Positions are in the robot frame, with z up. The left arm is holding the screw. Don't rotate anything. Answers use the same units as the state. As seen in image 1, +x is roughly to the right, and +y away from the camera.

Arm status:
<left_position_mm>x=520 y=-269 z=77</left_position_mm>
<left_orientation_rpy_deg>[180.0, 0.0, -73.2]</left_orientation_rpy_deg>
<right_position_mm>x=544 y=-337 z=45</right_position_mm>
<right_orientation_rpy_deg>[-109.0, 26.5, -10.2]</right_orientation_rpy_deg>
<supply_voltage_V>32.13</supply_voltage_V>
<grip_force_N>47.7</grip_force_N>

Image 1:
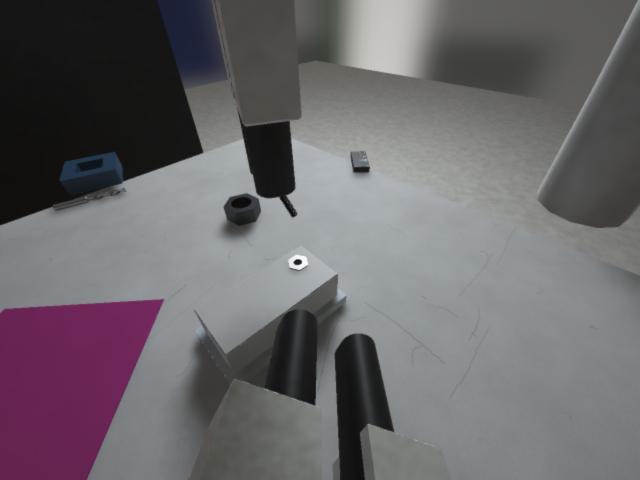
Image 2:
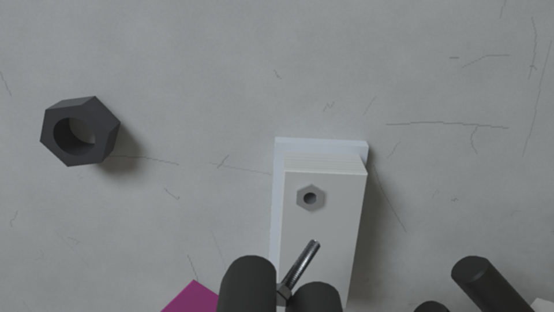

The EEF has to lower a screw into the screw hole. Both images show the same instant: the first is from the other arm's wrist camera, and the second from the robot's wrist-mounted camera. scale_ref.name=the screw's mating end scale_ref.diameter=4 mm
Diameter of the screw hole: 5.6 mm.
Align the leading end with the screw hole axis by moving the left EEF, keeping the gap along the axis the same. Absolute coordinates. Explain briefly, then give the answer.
Now at x=520 y=-269 z=77
Move by x=-1 y=-2 z=0
x: 520 - 1 = 519
y: -269 - 2 = -271
z: 77 + 0 = 77
Final answer: x=519 y=-271 z=77
